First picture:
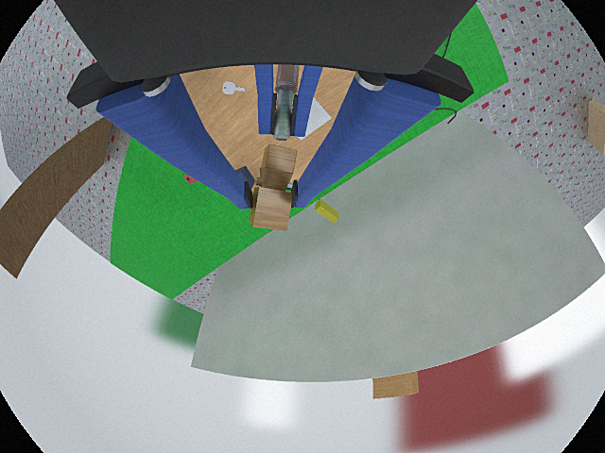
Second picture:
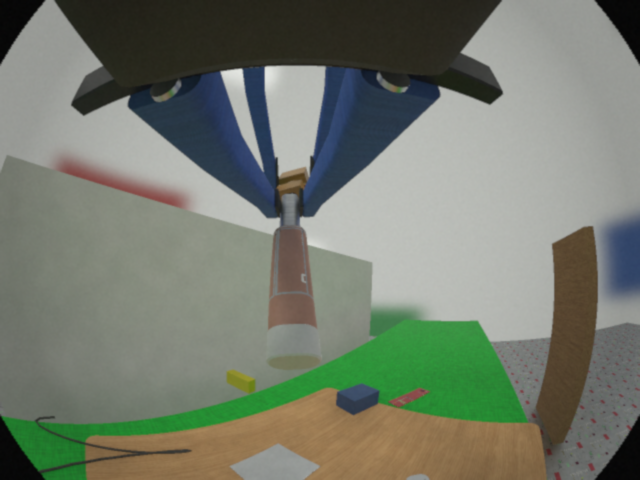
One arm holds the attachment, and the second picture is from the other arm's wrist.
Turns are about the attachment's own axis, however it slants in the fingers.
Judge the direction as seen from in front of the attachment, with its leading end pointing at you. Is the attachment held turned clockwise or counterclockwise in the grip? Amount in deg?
counterclockwise, 14°
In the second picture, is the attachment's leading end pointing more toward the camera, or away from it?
toward
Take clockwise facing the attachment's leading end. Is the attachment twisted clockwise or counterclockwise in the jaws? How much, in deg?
counterclockwise, 14°
